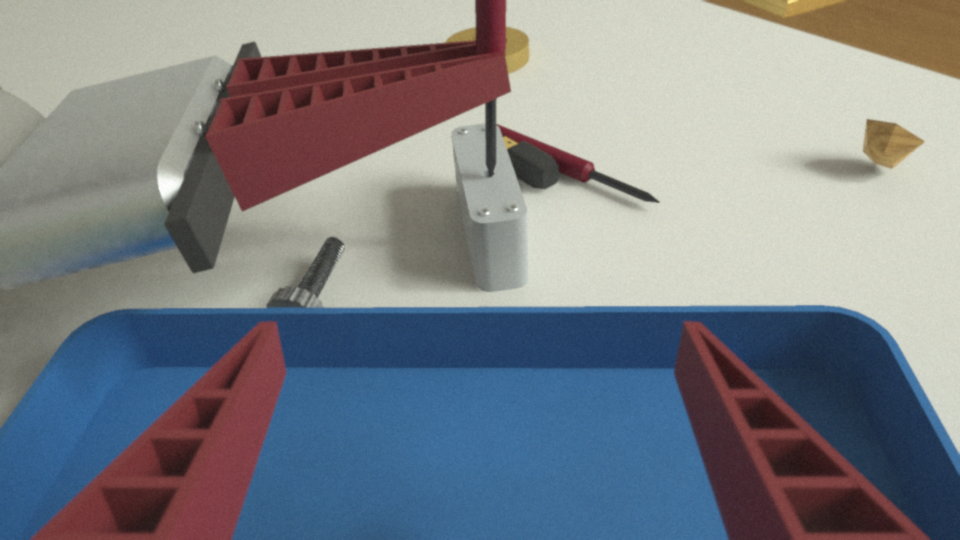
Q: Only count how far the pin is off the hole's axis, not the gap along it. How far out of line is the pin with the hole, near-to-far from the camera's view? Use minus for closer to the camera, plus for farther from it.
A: -3 mm

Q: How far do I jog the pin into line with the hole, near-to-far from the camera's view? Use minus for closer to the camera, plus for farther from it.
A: +3 mm

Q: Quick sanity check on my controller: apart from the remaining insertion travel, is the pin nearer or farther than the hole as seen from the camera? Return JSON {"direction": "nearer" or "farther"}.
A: {"direction": "nearer"}

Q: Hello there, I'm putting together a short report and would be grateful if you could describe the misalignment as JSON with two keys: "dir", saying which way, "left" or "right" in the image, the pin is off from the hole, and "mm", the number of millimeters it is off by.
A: {"dir": "right", "mm": 1}

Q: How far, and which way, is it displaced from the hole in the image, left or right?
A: 1 mm right

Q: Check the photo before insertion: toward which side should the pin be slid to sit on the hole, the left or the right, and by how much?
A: The left, 1 mm

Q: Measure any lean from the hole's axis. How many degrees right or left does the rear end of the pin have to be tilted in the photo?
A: 2.9° left.
